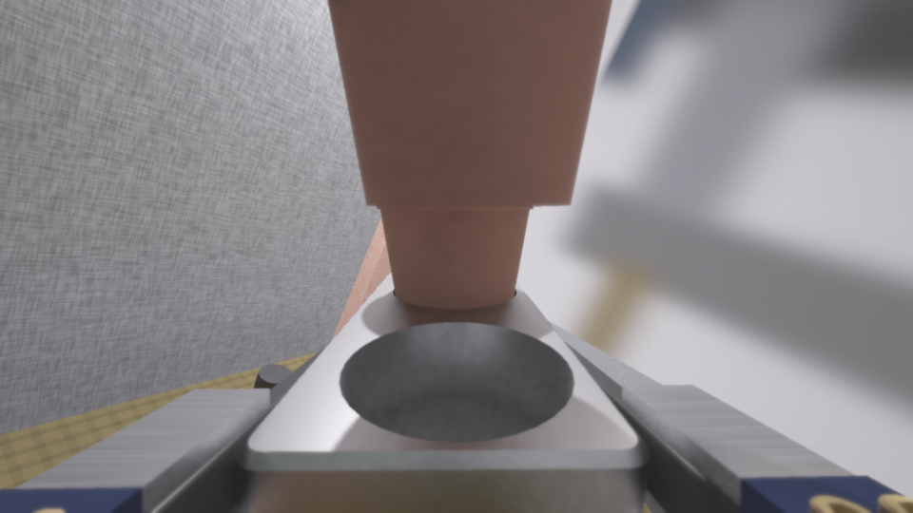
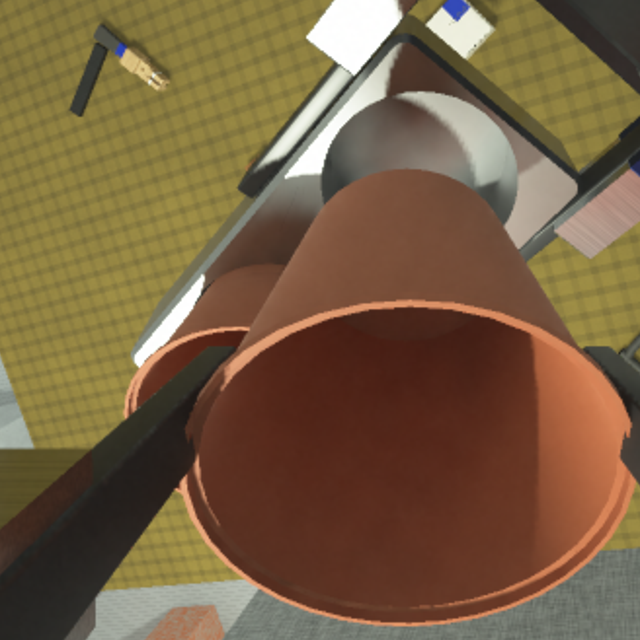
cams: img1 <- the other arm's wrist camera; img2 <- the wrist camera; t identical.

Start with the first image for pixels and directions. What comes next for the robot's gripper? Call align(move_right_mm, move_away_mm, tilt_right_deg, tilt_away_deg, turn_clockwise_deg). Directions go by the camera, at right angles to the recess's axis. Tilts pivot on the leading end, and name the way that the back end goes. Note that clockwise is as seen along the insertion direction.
align(-2.5, -3.0, 0, 0, 0)
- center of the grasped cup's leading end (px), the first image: (467, 204)
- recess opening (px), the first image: (456, 362)
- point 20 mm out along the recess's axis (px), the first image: (457, 290)
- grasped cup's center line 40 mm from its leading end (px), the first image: (468, 32)
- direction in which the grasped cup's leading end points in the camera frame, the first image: [0.00, 0.99, 0.17]
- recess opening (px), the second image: (419, 186)
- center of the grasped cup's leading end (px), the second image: (406, 260)
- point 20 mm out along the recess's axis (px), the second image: (420, 217)
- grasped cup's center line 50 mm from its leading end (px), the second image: (408, 404)
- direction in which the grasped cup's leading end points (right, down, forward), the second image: [-0.02, -0.45, 0.89]
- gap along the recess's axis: 41.7 mm
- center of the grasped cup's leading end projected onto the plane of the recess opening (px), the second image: (406, 188)
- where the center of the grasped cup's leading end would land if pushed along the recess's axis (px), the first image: (466, 357)
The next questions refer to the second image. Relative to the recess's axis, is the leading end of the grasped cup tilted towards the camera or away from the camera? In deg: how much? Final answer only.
0 deg
